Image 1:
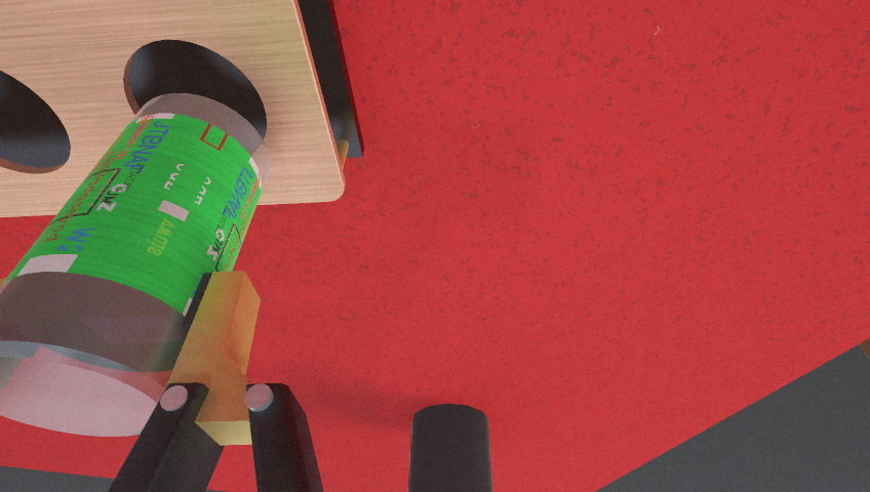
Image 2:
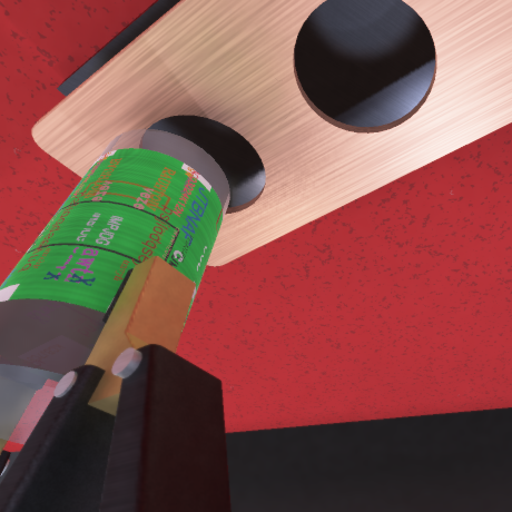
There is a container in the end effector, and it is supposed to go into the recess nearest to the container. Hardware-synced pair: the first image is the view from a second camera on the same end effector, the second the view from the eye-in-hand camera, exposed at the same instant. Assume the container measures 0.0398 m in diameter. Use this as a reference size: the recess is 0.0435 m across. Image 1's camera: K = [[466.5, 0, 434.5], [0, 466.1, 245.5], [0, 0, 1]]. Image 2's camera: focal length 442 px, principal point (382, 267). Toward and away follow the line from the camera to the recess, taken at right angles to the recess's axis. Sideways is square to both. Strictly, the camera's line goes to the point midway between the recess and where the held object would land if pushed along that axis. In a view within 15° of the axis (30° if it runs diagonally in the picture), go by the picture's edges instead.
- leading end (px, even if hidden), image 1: (206, 147)
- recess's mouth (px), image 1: (197, 108)
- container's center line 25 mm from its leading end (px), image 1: (177, 200)
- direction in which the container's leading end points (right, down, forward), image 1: [0.00, -0.74, 0.67]
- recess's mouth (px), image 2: (204, 169)
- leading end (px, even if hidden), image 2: (170, 178)
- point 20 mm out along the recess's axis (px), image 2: (190, 206)
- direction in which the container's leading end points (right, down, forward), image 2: [0.00, -0.74, 0.67]
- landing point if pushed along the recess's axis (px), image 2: (179, 159)
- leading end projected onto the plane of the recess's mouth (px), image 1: (218, 128)

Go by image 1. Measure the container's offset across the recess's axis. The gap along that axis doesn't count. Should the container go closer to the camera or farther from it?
Closer

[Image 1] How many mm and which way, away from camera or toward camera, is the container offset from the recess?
2.3 mm away from the camera.

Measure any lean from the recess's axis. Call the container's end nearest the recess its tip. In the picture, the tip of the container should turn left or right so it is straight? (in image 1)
right

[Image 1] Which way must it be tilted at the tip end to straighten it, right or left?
right

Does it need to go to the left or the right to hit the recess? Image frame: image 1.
left

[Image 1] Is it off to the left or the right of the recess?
right

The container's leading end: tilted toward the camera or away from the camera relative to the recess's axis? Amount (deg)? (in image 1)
toward, 1°

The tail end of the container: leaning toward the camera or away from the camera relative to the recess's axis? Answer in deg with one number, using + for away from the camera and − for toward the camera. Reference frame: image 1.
1

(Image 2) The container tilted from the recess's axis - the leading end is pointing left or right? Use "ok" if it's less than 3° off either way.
ok

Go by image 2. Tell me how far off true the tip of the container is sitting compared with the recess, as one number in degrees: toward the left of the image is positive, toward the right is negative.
-2°
